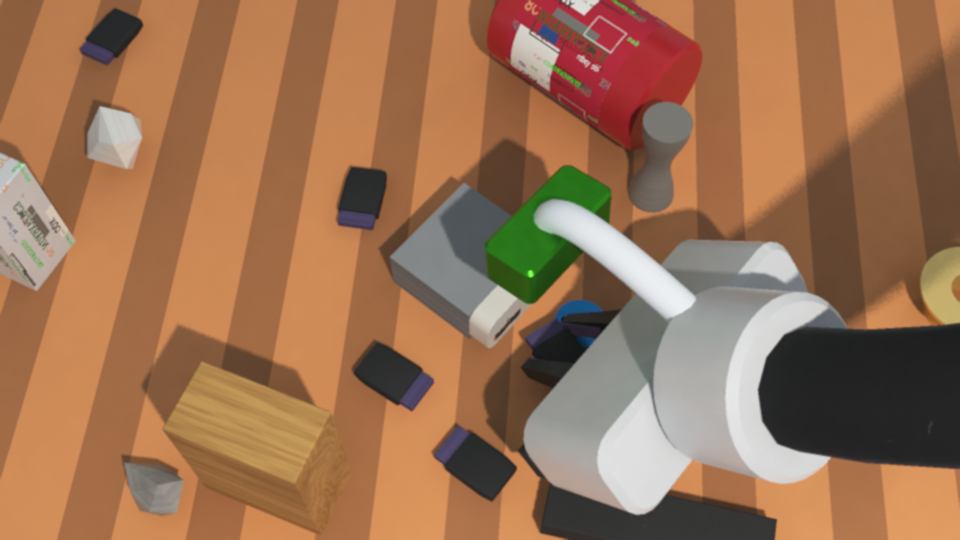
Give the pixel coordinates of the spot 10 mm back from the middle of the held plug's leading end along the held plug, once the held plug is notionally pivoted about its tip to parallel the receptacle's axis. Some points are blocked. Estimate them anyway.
(557,341)
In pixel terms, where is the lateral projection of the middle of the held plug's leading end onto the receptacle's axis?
(531,341)
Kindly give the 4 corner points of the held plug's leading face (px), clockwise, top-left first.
(525,336), (556,317), (555,321), (524,340)
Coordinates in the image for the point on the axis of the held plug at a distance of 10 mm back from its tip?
(553,345)
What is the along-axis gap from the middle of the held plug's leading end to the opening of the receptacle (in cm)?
1.44
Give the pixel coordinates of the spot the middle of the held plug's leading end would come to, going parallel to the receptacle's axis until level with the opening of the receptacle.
(516,311)
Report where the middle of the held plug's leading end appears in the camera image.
(540,329)
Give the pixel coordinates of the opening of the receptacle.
(507,324)
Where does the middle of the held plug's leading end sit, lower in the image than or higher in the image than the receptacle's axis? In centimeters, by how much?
0.75 cm higher
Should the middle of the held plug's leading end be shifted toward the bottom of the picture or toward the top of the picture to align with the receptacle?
Down
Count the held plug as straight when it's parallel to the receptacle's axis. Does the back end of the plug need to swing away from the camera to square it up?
Yes
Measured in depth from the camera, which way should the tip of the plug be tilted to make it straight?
Toward the camera
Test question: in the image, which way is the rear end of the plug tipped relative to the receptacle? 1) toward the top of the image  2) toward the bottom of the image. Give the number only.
2
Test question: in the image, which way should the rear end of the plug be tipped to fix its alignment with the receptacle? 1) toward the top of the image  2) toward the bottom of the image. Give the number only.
1
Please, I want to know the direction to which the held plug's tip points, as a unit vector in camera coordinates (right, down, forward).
[-0.56, -0.74, 0.37]
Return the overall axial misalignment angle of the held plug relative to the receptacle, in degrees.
16
